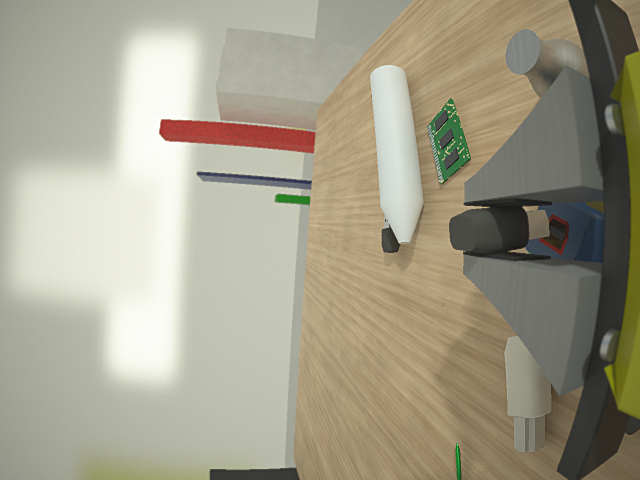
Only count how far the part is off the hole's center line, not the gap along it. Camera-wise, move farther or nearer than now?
Farther
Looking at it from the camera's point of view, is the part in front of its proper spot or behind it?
front
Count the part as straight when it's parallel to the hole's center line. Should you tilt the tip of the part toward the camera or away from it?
away
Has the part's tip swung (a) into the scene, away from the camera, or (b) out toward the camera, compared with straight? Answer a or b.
b
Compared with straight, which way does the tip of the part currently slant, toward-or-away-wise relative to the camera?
Toward the camera
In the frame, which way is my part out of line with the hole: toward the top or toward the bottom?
top
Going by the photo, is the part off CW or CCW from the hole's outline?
It's off 22° CCW.
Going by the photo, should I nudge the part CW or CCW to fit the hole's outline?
Nudge it 22° CW.
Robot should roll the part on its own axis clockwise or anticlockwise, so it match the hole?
clockwise
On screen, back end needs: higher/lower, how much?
Higher, 10°
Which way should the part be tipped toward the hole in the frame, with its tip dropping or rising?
dropping
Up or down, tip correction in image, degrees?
Down 10°
